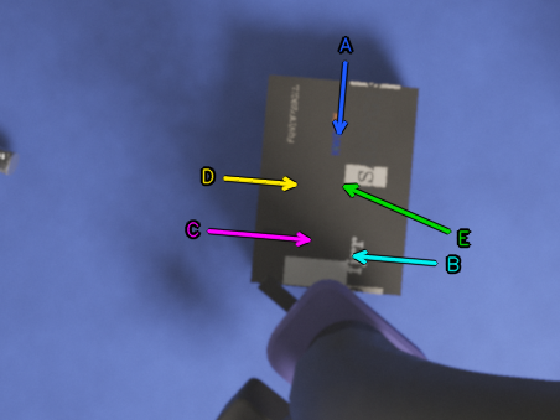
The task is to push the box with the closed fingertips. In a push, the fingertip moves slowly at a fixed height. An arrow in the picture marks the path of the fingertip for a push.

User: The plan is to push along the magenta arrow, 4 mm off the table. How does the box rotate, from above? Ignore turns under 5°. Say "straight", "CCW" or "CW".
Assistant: CCW
